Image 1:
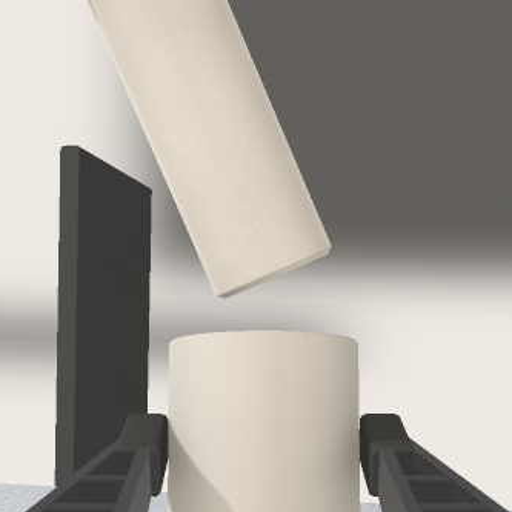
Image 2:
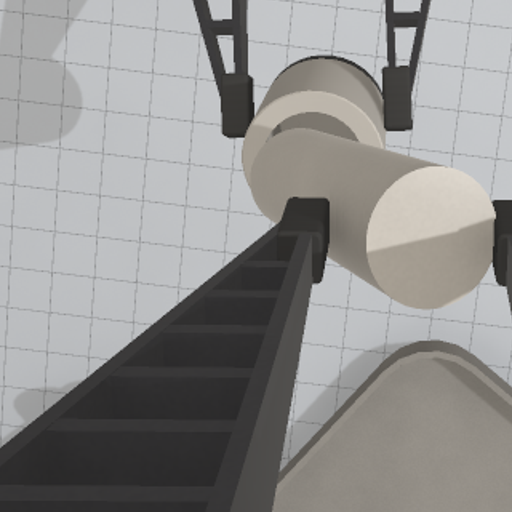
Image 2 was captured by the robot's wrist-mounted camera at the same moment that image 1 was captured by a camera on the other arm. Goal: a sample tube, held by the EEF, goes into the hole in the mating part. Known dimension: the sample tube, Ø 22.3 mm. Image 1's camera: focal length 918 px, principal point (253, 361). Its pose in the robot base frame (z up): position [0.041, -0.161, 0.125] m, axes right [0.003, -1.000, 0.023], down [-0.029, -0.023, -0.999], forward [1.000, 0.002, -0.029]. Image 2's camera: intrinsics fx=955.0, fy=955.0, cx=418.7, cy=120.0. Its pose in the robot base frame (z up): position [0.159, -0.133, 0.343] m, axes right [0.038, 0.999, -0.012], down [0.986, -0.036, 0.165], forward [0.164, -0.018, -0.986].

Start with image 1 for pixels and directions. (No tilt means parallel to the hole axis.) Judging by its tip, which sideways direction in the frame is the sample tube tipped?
Right
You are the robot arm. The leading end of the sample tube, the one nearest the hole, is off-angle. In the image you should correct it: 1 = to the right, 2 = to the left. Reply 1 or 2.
2
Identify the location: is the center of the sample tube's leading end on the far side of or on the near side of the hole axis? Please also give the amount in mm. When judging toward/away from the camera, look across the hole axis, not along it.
near side, 0.1 mm
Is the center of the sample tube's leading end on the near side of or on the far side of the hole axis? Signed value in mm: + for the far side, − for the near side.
-0.1
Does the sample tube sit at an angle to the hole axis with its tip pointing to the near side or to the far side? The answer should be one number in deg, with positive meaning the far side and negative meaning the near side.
11
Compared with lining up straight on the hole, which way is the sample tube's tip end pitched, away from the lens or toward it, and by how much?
Away from the lens, 11°
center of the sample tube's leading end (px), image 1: (275, 276)
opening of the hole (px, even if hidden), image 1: (263, 342)
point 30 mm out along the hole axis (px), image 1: (263, 178)
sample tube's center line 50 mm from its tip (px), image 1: (162, 12)
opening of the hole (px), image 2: (313, 160)
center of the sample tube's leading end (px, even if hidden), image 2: (298, 177)
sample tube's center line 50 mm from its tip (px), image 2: (381, 214)
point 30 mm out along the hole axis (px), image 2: (299, 207)
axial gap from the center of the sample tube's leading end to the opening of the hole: 11.9 mm
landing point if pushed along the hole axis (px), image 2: (303, 160)
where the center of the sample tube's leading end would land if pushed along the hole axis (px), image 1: (276, 342)
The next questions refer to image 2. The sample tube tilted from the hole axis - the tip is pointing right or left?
left
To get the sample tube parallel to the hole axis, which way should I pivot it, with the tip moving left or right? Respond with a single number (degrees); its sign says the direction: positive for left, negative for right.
-19
